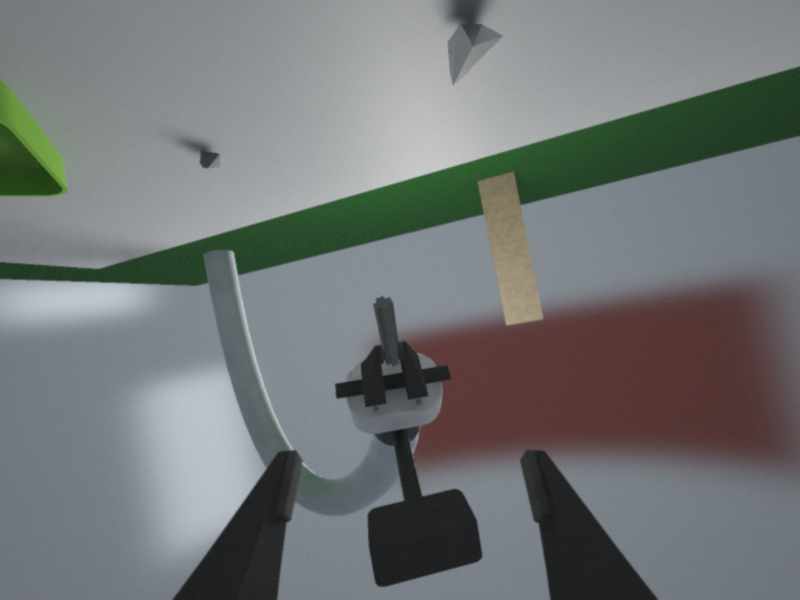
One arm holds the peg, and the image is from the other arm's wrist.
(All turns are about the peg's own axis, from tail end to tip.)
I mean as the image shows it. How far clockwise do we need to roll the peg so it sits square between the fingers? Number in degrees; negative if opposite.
16.3

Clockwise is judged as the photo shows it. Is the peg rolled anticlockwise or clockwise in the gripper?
Anticlockwise

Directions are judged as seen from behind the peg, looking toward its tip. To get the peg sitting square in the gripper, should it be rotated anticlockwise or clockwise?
Anticlockwise
